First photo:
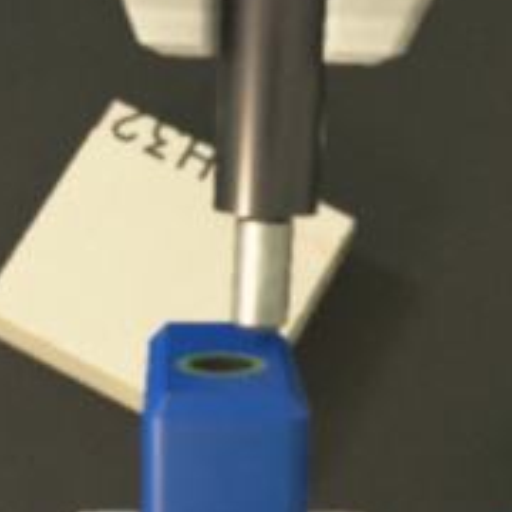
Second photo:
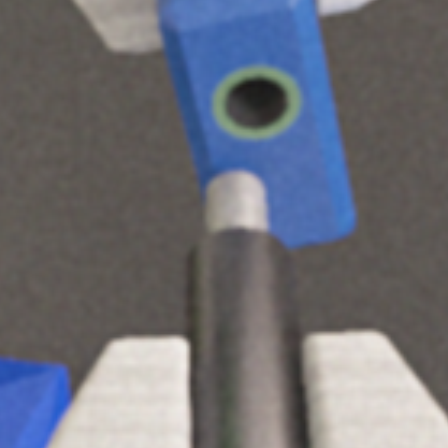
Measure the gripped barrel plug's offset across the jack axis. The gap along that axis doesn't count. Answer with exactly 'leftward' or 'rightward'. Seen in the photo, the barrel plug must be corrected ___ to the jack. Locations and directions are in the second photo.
rightward
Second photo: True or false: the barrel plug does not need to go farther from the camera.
True
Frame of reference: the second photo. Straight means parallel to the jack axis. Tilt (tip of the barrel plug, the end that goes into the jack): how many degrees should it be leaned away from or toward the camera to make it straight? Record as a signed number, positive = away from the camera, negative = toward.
1.6°
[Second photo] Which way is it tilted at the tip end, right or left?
right
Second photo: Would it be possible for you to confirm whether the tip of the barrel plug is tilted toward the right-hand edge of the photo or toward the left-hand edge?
It is tilted toward the right-hand edge.
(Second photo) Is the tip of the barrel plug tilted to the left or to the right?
The tip is tilted to the right.
